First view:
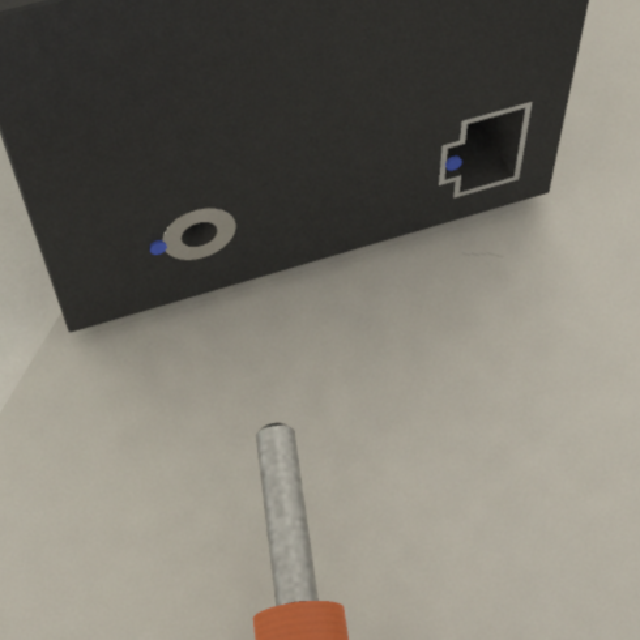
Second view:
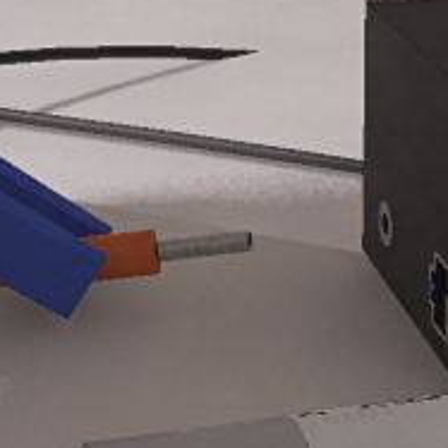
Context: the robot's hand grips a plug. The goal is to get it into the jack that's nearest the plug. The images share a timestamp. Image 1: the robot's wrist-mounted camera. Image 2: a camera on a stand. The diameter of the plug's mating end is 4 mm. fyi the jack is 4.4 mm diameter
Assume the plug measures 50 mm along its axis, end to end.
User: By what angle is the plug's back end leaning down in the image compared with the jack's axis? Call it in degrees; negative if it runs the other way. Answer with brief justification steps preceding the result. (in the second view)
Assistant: Leading end at (251, 240)
20 mm back along its center line: (145, 252)
If it were straight, that would be at (145, 249)
The difference has a component of 4.0 px down in the image
At about 5.44 px/mm, that's 4.0 / 5.44 = 0.7 mm
Its back end leans asin(0.7 / 20) = 2° that way, so its leading end points up in the image
Answer: +2
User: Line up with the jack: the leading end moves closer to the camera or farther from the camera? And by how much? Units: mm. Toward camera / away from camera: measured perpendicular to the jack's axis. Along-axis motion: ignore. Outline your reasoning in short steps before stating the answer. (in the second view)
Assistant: The second view: leading end at (251, 240), jack at (385, 224)
The first view: leading end at (274, 428), jack at (199, 234)
Let g be the gap along the axis, d the offset away from the second view's camera, and s the offset downward in the second view
s ≈ 1.0 mm
In the second view it looks 25.1 mm out along the axis: 0.97 g + 0.25 d = 25.1
In the first view it looks 0.5 mm across the axis (right is positive): -0.97 d + 0.25 s = 0.5
Solving: g = 25.9 mm, d = -0.3 mm
Answer: Farther, 0.3 mm
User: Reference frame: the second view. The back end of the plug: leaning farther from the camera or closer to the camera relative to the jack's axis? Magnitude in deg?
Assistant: Farther, 13 deg
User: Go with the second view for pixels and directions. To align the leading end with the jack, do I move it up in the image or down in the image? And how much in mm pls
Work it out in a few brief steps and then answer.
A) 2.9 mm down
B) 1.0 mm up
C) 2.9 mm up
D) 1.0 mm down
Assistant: Leading end at (251, 240), jack at (385, 224)
Gap along the axis ≈ 26.0 mm
Pushed straight in, it lands at (386, 229)
Its miss has a component of 5.4 px down in the image
Scale that way ≈ 5.31 px/mm
Offset = 5.4 / 5.31 = 1.0 mm
Answer: B
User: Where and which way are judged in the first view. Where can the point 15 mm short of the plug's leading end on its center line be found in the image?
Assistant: (294, 580)
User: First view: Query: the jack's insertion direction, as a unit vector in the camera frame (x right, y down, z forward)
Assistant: [-0.29, -0.70, 0.65]
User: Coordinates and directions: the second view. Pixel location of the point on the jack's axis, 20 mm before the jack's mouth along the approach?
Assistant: (282, 232)
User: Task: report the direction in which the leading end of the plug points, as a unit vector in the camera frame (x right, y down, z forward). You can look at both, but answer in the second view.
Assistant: [0.99, -0.12, -0.01]
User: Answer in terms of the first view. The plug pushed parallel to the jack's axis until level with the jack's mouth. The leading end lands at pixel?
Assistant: (205, 237)
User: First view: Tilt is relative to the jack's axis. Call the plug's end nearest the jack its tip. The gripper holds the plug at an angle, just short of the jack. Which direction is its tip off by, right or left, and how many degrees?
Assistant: Right, 12 degrees
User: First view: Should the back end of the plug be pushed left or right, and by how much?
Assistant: Right, 12°
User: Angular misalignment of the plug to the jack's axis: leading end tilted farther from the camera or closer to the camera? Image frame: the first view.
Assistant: Closer
